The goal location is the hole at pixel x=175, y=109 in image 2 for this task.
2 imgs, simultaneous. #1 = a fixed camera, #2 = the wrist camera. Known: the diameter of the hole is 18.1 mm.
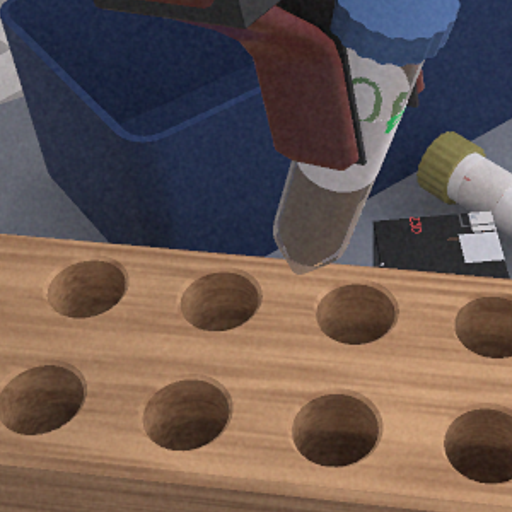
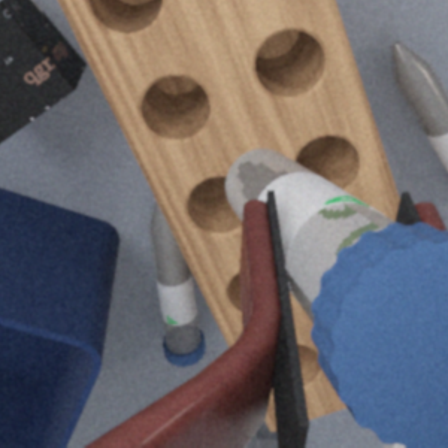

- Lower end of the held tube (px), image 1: [299, 266]
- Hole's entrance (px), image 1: [355, 311]
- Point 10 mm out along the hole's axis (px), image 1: [354, 281]
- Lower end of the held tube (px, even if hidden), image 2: [248, 173]
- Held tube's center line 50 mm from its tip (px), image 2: [324, 243]
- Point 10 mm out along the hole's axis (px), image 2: [175, 125]
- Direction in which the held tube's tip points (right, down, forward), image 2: [-0.11, -0.03, 0.99]
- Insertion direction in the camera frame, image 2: [-0.03, -0.34, 0.94]
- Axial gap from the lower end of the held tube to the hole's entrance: 28.0 mm
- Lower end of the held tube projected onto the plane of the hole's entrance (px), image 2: [236, 121]
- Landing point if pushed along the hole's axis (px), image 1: [306, 353]
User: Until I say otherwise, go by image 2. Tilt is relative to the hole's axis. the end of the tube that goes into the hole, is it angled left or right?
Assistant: left
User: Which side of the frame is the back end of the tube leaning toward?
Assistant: Right
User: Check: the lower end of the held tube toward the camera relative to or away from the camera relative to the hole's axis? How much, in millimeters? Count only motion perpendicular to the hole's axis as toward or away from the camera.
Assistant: Away, 5.5 mm
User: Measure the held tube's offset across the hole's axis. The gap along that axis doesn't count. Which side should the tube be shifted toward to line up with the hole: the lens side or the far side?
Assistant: the lens side
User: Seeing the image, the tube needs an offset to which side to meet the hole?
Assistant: The left
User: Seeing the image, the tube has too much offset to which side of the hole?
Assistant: The right
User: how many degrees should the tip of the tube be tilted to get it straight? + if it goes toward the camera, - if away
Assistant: +17.2°
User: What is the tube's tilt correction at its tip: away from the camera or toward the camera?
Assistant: The tip needs 17.2° toward the camera.
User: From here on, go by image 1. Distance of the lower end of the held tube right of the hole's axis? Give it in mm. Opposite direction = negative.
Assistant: -11.5
